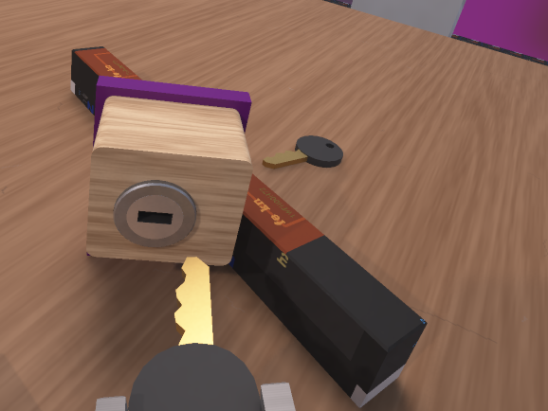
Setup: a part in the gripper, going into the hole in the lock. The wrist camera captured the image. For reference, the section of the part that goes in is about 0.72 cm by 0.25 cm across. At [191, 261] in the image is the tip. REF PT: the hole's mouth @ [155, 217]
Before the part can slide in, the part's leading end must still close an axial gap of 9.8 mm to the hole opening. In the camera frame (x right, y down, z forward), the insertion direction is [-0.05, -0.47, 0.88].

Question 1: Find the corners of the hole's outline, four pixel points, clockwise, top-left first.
[138, 210], [172, 213], [171, 224], [137, 221]

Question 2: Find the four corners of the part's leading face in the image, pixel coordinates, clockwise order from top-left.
[186, 257], [196, 256], [197, 265], [187, 265]

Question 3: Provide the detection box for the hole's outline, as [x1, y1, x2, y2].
[137, 210, 172, 224]

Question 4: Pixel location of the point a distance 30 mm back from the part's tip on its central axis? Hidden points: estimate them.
[194, 396]

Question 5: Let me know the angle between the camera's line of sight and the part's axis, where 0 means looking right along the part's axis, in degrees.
46°

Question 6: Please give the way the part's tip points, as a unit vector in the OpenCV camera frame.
[-0.02, -0.48, 0.88]

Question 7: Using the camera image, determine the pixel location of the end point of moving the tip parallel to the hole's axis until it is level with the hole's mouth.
[190, 230]

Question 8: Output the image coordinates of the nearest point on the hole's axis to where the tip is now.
[153, 248]

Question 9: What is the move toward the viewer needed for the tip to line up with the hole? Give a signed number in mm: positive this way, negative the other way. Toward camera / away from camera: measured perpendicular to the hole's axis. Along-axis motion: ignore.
4.1

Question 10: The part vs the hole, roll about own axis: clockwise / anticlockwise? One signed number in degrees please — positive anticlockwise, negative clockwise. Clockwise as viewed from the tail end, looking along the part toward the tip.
10

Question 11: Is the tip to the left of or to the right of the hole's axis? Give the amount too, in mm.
right, 8.3 mm

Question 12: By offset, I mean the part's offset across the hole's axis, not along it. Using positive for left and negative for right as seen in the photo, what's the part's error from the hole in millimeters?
-8.3 mm
